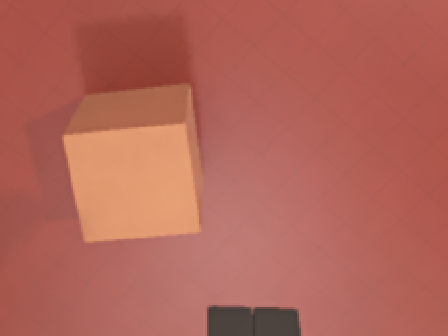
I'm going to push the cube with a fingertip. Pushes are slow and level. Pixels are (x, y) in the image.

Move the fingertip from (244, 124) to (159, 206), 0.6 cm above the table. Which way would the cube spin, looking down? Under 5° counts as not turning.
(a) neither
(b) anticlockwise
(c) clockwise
c
